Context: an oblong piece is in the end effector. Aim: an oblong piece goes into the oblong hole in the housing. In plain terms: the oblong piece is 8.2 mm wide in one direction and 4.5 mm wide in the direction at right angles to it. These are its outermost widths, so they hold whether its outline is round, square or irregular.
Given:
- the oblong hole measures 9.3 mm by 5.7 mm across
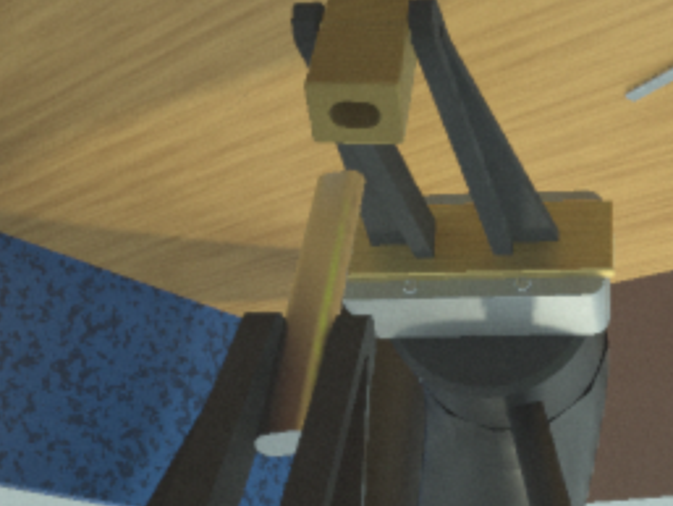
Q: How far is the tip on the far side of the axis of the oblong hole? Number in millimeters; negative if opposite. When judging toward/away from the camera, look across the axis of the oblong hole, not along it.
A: 0.0

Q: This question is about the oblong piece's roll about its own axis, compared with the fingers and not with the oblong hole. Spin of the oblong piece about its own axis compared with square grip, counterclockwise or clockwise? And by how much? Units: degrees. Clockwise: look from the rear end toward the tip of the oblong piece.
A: counterclockwise, 12.8°

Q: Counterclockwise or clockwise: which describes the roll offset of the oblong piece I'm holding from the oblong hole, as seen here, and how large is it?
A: Counterclockwise, 12.9°.

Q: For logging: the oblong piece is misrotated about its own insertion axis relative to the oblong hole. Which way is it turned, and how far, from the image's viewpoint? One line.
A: counterclockwise 12.9 degrees

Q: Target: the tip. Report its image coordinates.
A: [340, 182]

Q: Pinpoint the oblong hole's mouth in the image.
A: [354, 114]

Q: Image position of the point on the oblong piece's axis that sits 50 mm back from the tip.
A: [292, 409]

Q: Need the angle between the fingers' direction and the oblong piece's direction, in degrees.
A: 7.0°

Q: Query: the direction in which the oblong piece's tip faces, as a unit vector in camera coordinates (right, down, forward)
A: [-0.02, -0.71, 0.71]

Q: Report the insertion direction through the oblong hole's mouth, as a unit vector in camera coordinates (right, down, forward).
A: [-0.02, -0.71, 0.71]

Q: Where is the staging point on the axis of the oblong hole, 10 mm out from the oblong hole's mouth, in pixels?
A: [347, 148]

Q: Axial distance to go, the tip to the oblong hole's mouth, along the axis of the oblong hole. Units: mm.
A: 19.7 mm

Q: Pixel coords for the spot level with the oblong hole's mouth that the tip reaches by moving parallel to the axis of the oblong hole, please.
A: [355, 114]

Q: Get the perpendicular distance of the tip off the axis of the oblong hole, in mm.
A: 0.1 mm
